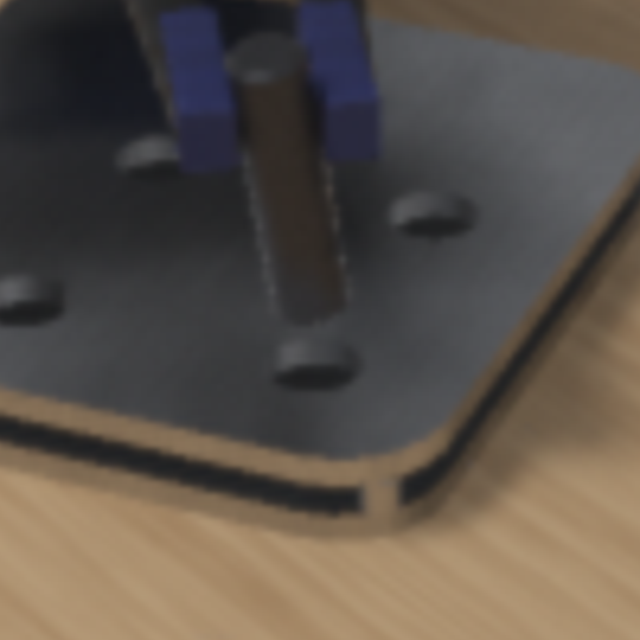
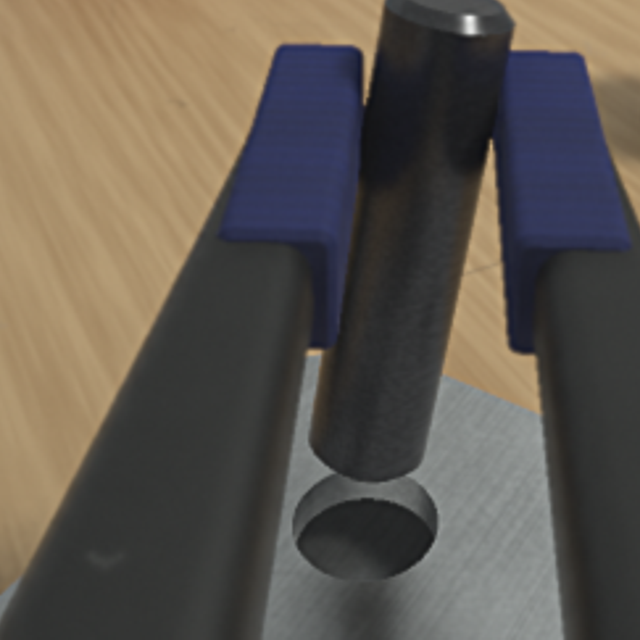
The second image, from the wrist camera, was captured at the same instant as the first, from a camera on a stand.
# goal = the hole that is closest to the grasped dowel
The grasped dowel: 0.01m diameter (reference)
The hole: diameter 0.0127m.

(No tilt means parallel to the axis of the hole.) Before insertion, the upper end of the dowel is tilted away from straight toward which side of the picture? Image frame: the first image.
Left

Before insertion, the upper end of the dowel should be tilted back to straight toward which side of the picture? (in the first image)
Right

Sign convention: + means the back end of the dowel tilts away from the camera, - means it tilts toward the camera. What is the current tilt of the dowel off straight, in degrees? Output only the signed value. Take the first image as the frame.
-7

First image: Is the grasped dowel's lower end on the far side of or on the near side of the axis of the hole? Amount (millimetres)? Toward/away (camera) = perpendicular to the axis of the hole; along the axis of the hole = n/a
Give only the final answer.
0.5 mm to the far side

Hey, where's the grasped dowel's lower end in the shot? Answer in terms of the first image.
(313, 306)

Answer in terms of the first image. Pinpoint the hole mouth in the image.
(314, 364)

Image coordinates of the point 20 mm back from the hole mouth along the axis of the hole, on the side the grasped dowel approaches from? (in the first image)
(312, 229)

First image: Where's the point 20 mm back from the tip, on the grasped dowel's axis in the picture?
(289, 182)

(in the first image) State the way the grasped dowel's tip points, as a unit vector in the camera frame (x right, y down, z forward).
[0.11, 0.79, 0.61]

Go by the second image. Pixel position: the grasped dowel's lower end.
(365, 451)

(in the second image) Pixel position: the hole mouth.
(365, 521)

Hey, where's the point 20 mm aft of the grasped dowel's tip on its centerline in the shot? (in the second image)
(406, 238)

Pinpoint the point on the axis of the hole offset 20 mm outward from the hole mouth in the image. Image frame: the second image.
(366, 333)

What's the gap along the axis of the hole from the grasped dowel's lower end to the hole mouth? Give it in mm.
8.3 mm

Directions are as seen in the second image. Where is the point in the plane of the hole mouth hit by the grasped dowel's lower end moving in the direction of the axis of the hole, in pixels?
(364, 525)

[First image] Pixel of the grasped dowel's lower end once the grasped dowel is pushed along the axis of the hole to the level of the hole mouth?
(313, 362)

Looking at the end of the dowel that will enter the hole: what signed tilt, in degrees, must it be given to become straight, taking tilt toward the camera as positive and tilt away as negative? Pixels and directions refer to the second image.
-6°

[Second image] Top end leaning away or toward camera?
away

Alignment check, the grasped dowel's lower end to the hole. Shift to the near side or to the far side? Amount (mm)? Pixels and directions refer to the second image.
0.5 mm to the far side
